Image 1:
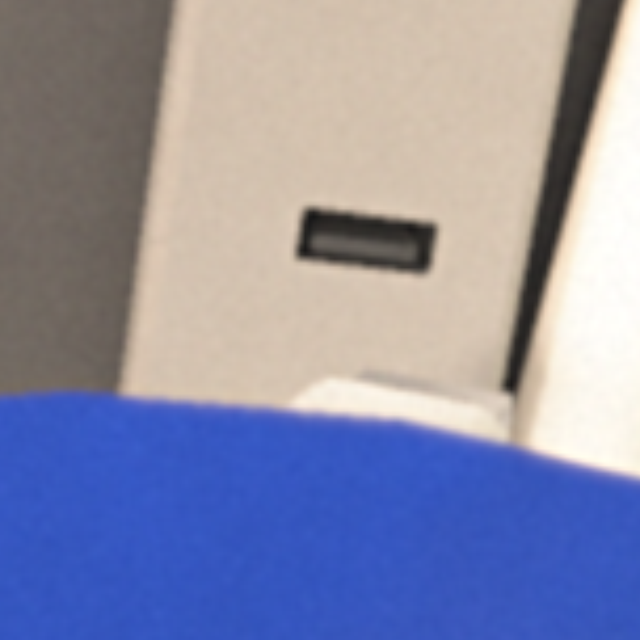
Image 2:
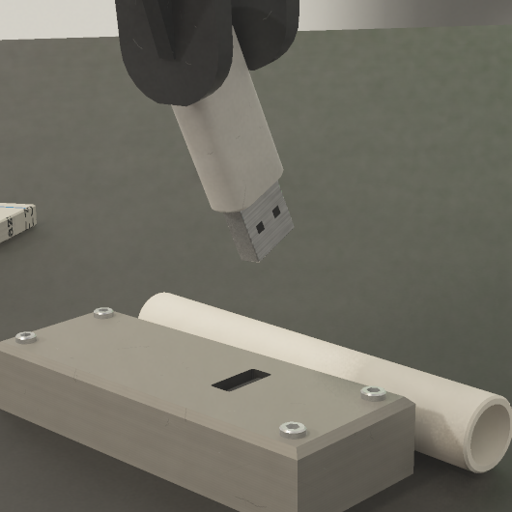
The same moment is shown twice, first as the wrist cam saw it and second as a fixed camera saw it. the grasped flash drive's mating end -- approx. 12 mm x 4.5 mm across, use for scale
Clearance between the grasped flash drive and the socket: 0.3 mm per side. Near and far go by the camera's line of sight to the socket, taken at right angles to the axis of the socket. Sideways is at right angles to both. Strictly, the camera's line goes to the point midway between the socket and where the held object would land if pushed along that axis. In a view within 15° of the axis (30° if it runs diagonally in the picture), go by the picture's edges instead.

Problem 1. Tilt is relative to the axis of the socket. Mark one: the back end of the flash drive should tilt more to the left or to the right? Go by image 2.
right
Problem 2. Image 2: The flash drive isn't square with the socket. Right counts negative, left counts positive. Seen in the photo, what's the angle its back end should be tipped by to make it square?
-18°
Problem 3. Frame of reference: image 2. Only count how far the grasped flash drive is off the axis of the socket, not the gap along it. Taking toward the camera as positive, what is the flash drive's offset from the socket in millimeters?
1.2 mm
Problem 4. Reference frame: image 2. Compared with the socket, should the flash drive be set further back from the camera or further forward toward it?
Further back
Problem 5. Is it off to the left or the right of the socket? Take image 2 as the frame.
right
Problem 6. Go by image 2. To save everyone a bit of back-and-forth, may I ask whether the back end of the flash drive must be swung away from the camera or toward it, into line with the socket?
Away
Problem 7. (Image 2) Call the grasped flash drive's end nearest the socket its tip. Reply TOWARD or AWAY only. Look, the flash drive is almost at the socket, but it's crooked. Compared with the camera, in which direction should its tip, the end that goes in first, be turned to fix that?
TOWARD
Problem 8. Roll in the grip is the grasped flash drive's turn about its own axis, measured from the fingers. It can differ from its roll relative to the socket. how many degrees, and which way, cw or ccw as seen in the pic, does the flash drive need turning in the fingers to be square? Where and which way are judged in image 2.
8° ccw
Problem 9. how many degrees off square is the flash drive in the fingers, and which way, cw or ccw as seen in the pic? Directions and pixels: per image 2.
8° cw
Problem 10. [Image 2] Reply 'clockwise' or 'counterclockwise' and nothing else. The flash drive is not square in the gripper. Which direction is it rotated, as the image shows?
clockwise
